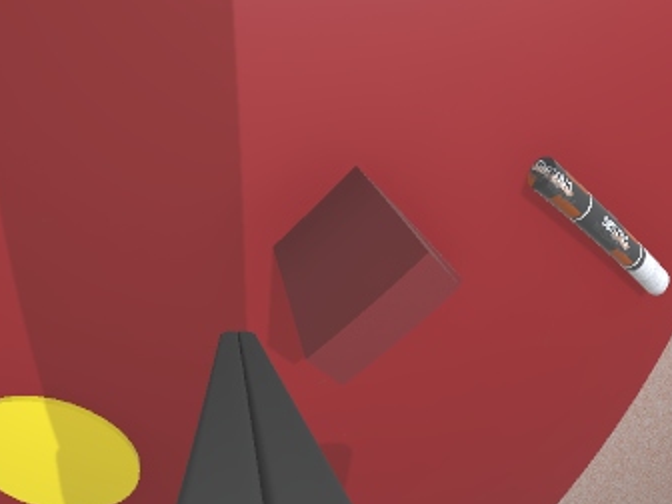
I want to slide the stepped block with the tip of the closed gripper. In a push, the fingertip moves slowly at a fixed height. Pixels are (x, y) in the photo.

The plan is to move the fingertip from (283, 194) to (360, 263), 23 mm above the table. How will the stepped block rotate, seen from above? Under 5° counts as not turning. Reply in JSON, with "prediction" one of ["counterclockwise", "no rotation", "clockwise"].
{"prediction": "no rotation"}
